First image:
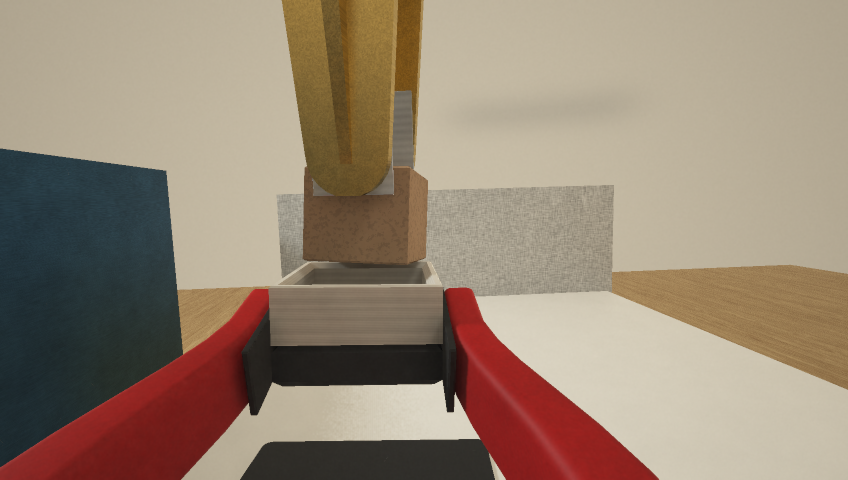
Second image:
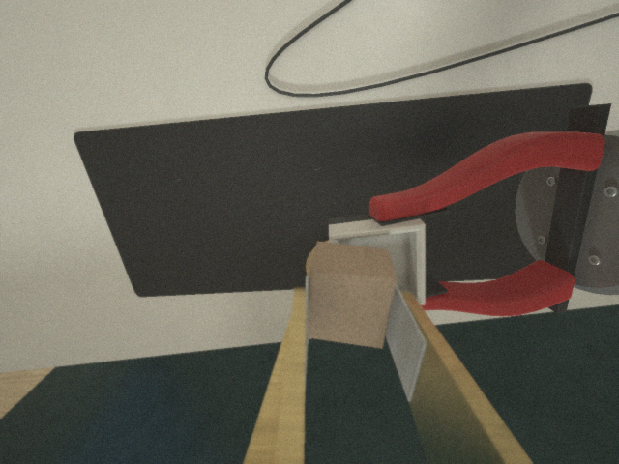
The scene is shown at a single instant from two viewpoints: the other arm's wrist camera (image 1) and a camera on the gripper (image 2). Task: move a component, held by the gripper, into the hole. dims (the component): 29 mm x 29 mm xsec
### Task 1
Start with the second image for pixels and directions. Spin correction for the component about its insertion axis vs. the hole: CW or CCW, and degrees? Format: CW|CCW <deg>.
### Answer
CCW 12.7
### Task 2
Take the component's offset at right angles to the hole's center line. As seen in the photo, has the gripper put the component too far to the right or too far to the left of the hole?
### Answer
It has put it too far to the left.
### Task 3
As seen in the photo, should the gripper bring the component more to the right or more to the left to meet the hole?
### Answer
It should bring it more to the right.
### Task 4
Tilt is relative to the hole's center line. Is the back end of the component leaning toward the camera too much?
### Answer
Yes
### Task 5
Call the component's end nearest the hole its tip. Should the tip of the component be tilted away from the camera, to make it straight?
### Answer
No
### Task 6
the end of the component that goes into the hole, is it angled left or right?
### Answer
right
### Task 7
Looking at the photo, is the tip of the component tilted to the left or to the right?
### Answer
To the right.
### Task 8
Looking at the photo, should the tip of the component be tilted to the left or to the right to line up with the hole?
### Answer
To the left.
